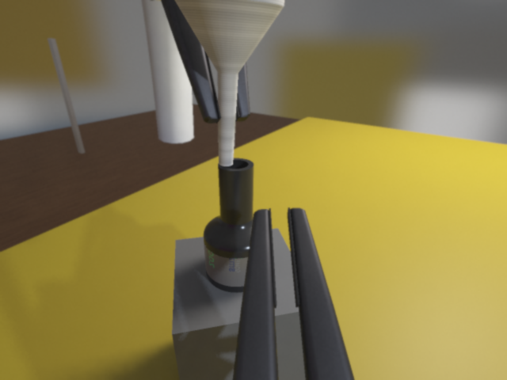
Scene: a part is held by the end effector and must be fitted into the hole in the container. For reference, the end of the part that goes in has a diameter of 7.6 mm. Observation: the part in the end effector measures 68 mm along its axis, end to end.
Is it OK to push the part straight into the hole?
No. Swing the part's tail end 3° left and 4° away from the camera, pivoting on its leading end. Shift the part 4.4 mm right and 1.7 mm away from the camera. Then push it straight in.
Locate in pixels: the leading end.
(225, 163)
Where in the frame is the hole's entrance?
(235, 164)
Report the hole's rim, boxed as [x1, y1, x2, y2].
[223, 159, 248, 169]
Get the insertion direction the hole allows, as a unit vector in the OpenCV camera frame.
[-0.02, 0.89, 0.45]
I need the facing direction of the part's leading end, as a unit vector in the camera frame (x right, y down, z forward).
[-0.07, 0.86, 0.50]
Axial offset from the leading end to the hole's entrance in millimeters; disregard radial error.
1.2 mm
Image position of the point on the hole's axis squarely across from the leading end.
(235, 161)
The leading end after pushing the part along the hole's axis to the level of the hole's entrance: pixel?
(225, 165)
